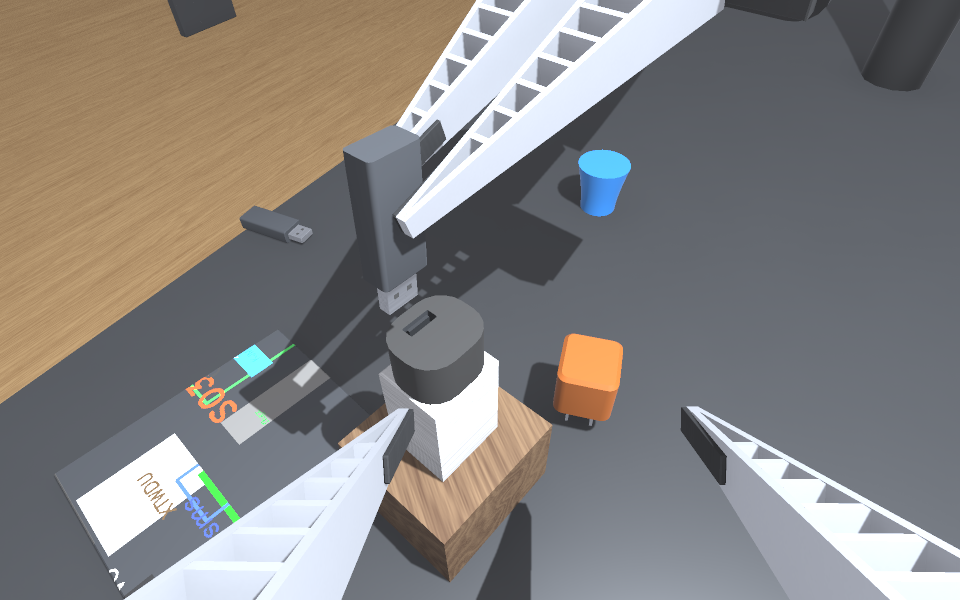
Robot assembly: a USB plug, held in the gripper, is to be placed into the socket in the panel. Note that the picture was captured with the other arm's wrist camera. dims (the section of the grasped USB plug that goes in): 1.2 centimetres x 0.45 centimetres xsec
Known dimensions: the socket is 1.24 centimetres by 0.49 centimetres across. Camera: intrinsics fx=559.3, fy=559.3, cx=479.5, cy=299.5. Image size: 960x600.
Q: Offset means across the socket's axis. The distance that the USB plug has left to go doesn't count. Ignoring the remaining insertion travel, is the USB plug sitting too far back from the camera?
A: No.
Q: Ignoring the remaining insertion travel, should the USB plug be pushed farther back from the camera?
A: Yes.
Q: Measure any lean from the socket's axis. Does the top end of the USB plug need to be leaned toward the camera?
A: Yes
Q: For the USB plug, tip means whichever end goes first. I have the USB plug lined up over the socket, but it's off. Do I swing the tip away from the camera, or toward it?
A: Away from the camera.
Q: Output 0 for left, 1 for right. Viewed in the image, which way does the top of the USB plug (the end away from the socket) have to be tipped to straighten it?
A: 0
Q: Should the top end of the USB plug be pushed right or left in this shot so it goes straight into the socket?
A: Left.
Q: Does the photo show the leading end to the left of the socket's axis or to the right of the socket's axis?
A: left
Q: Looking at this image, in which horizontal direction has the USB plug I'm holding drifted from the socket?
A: To the left.
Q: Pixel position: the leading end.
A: (399, 301)
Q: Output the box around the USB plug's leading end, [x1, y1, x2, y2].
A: [379, 288, 418, 315]
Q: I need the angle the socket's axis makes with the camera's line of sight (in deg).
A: 42°
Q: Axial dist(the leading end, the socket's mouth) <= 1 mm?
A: no
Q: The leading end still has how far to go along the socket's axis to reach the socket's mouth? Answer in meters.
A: 0.023 m
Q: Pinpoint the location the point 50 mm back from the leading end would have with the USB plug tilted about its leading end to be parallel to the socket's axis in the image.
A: (375, 159)
